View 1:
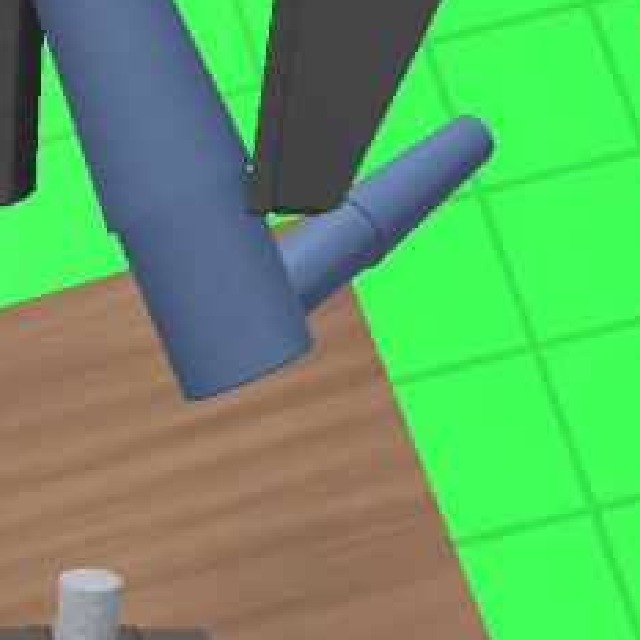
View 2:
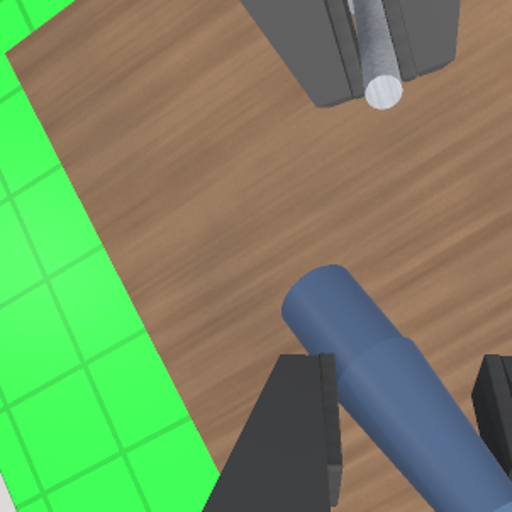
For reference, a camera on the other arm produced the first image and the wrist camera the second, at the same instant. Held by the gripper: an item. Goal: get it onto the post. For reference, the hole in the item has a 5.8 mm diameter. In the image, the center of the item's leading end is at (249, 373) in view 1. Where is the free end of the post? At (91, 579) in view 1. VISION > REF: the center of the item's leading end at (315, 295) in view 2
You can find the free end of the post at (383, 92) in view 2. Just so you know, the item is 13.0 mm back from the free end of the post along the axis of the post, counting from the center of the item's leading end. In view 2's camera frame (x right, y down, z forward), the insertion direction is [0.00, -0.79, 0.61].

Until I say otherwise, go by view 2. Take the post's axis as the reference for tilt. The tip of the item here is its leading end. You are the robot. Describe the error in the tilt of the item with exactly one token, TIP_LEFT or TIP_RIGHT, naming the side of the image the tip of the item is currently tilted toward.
TIP_LEFT

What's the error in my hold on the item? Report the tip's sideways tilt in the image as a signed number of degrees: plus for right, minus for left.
-28°

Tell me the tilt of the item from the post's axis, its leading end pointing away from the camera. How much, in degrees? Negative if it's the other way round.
-6

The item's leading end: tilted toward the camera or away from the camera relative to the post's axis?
toward

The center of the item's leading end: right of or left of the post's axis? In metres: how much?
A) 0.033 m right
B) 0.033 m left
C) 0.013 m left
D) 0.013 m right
C

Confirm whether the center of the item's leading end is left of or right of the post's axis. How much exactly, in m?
0.013 m left

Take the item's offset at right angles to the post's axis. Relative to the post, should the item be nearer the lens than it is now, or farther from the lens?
Nearer

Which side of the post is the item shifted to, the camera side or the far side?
The far side, 27 mm.
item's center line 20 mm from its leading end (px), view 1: (173, 183)
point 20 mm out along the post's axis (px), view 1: (112, 348)
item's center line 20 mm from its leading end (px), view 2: (382, 380)
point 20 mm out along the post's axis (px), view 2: (397, 177)
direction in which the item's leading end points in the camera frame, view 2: [-0.48, -0.71, 0.51]
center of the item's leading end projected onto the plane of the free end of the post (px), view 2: (313, 242)
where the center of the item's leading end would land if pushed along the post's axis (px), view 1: (231, 497)

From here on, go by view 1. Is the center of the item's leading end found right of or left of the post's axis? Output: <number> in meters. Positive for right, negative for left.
0.012

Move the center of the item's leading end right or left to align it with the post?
left

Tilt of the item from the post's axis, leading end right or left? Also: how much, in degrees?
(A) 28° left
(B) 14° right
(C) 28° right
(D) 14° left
C

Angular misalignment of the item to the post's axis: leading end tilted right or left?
right
